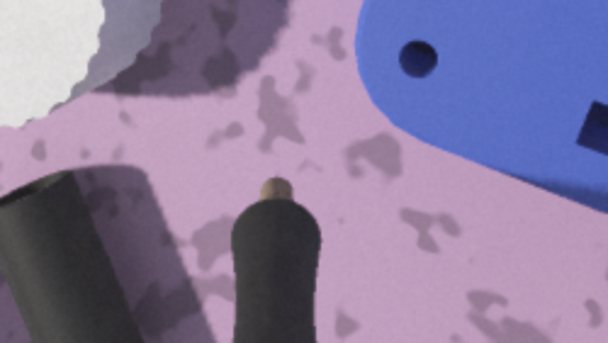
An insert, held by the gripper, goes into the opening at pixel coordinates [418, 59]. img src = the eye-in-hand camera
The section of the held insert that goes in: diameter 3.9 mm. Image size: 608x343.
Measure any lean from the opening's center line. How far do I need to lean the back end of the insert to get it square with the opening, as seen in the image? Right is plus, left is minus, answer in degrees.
-15°
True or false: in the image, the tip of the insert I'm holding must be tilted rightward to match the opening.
True
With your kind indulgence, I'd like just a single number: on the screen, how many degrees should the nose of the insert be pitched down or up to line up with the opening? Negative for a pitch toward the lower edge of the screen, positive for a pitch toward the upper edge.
-2°
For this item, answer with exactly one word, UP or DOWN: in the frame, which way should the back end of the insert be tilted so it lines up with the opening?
UP
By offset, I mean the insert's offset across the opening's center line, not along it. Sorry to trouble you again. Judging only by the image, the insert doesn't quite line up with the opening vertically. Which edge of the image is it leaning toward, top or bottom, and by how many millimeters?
Bottom, 16.0 mm
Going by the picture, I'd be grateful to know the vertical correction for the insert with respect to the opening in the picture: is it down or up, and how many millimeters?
Up, 16.0 mm
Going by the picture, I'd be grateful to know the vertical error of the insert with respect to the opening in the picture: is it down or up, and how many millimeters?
Down, 16.0 mm
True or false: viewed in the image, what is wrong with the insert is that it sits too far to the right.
False
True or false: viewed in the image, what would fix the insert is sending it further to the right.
True
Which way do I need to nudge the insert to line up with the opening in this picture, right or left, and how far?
Right, 15.7 mm
